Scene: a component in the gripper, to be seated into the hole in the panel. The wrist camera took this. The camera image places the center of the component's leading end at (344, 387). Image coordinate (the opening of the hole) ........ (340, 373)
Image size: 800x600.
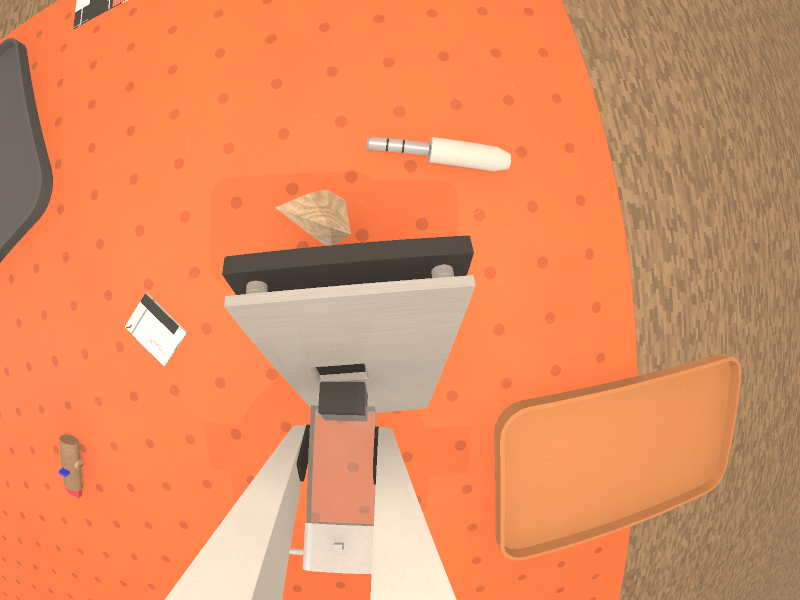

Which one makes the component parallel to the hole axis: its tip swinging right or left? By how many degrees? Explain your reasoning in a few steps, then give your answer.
Tip at (344, 387)
50 mm back along its center line: (341, 532)
If it were straight, that would be at (356, 532)
The difference has a component of 15.0 px left
At about 3.09 px/mm, that's 15.0 / 3.09 = 4.9 mm
Its back end leans asin(4.9 / 50) = 6° that way, so its tip points right
=> 6° left

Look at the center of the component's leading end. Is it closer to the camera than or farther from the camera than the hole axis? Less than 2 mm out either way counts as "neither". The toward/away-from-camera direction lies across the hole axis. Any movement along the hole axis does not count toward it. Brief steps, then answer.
Tip at (344, 387), hole at (340, 373)
Gap along the axis ≈ 2.4 mm
Pushed straight in, it lands at (344, 380)
Its miss has a component of 7.1 px farther from the camera
Scale that way ≈ 0.84 px/mm
Offset = 7.1 / 0.84 = 8.5 mm
=> Farther

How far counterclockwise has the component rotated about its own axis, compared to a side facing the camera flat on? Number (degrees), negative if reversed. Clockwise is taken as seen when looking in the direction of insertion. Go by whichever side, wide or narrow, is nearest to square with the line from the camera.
7

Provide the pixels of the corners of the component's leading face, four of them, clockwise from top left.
(321, 381), (364, 382), (366, 392), (327, 391)

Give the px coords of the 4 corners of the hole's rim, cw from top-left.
(311, 368), (364, 364), (367, 378), (320, 382)

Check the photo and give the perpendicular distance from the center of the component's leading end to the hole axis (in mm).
8.6
